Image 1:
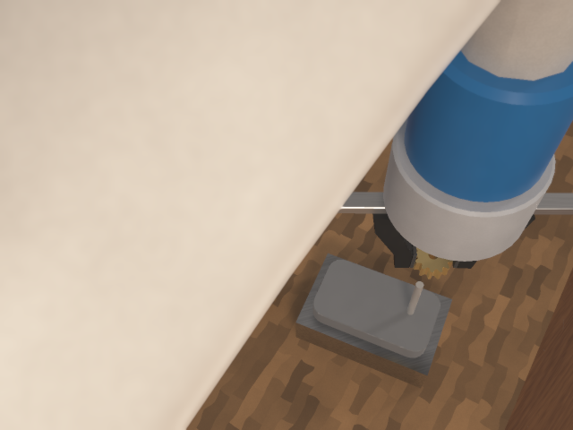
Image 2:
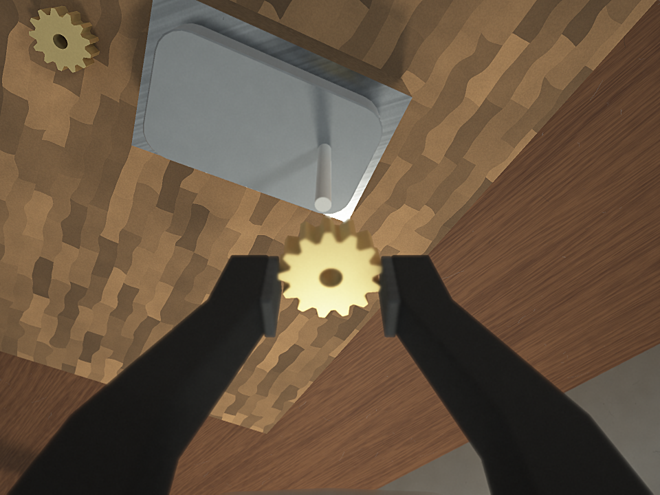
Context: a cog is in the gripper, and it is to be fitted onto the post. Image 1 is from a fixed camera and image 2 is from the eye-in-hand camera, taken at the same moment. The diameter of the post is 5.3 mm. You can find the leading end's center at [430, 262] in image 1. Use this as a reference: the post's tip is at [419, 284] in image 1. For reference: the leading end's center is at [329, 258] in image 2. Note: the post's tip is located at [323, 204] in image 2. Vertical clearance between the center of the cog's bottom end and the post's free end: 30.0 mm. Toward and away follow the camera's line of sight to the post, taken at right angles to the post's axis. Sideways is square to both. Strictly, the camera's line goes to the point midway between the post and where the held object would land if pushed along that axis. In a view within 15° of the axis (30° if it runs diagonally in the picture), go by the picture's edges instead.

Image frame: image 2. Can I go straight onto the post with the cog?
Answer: Not yet. Swing the cog's back end 2° left and 3° farther from the camera, pivoting on its leading end. Shift the cog 2.0 mm left and 1.1 mm farther from the camera. Then push it straight on.
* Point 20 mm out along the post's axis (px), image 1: [424, 271]
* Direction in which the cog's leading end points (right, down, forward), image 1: [-0.02, 0.58, 0.81]
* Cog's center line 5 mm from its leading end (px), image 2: [330, 269]
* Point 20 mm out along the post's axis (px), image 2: [322, 240]
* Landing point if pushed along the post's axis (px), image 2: [329, 201]
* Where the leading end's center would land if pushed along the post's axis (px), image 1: [422, 283]

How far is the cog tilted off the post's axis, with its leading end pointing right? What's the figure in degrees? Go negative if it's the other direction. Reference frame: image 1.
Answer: -1

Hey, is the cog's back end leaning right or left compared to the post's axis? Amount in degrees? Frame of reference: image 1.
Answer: Right, 1°
